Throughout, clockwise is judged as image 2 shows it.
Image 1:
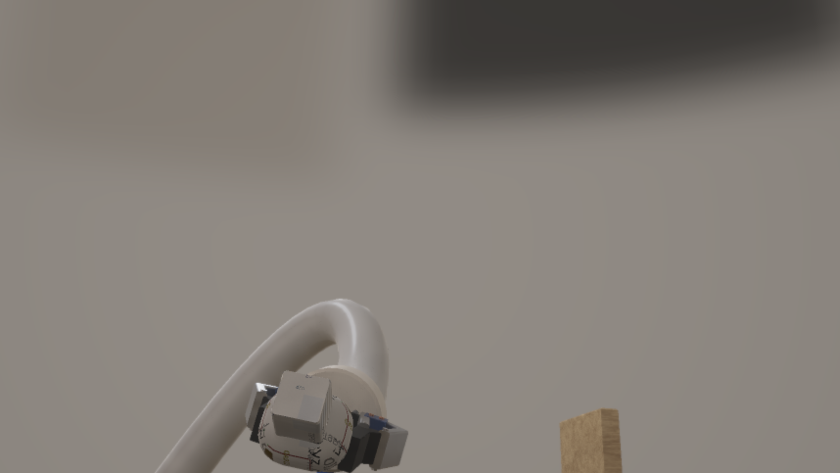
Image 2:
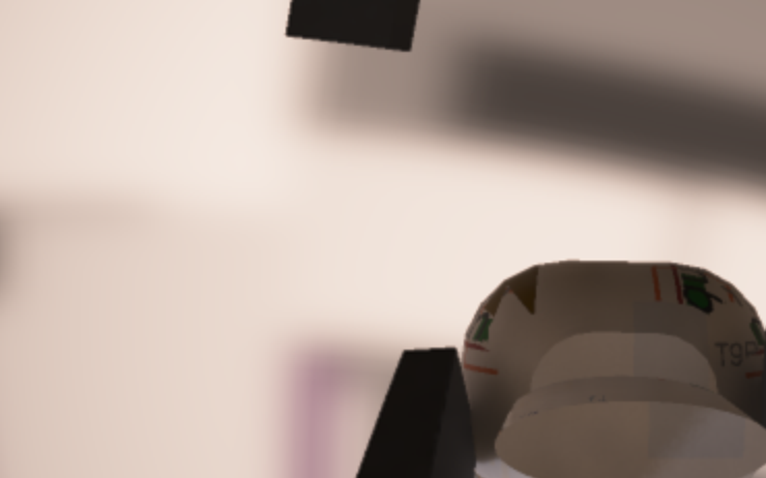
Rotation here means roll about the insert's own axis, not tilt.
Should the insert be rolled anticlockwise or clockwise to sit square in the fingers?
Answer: Anticlockwise
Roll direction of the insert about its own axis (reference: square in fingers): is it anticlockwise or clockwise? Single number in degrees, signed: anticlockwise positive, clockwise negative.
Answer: -5
